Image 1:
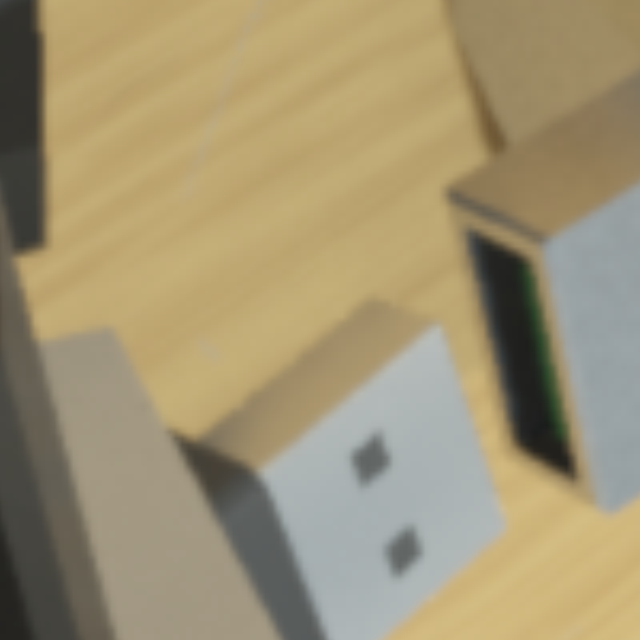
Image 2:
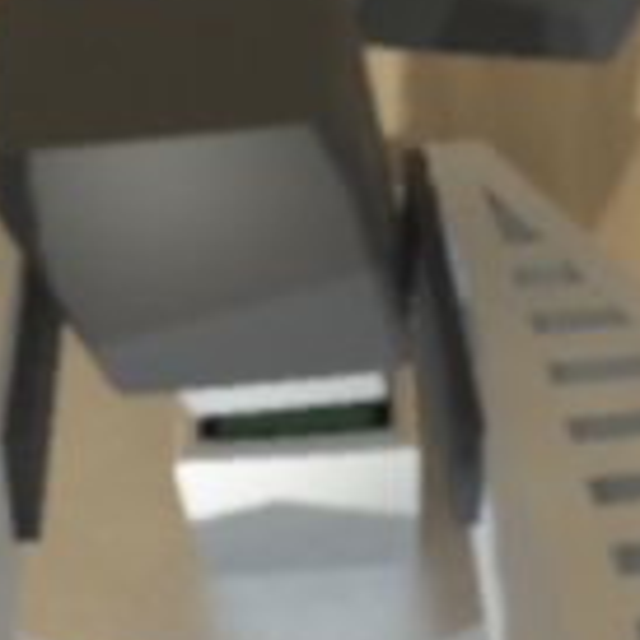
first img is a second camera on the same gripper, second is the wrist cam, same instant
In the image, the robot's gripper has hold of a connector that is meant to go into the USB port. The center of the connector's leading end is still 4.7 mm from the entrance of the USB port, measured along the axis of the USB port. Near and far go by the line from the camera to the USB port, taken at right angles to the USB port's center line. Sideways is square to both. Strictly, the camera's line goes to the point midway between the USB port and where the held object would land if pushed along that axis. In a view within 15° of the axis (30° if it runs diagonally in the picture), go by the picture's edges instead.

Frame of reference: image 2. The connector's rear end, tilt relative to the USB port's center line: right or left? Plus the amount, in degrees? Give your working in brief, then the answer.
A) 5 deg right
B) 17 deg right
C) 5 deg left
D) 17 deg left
Leading end at (286, 374)
30 mm back along its center line: (204, 181)
If it were straight, that would be at (254, 117)
The difference has a component of 56.7 px left
At about 20.71 px/mm, that's 56.7 / 20.71 = 2.7 mm
Its rear end leans asin(2.7 / 30) = 5° that way, so its leading end points right
Final answer: C
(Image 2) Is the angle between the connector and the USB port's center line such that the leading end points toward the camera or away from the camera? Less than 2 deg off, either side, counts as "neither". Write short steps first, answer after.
Leading end at (286, 374)
30 mm back along its center line: (204, 181)
If it were straight, that would be at (254, 117)
The difference has a component of 55.1 px toward the camera
At about 16.99 px/mm, that's 55.1 / 16.99 = 3.2 mm
Its rear end leans asin(3.2 / 30) = 6° that way, so its leading end points away from the camera
Final answer: Away
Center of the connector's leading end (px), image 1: (442, 412)
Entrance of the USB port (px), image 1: (522, 357)
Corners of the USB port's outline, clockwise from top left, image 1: (461, 223), (532, 257), (581, 487), (513, 448)
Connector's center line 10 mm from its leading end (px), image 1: (281, 550)
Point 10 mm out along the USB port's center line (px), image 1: (345, 467)
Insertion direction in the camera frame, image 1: [0.83, -0.42, 0.38]
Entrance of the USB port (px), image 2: (293, 403)
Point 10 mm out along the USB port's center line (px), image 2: (285, 336)
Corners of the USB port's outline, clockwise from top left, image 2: (194, 375), (389, 362), (396, 430), (195, 443)
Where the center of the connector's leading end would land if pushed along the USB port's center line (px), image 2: (290, 404)
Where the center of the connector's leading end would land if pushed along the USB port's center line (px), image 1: (523, 360)
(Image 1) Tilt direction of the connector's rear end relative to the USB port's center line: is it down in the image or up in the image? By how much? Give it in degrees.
Down, 8 deg
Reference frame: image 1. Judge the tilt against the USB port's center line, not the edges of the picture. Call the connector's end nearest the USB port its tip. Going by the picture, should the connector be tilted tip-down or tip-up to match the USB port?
tip-down
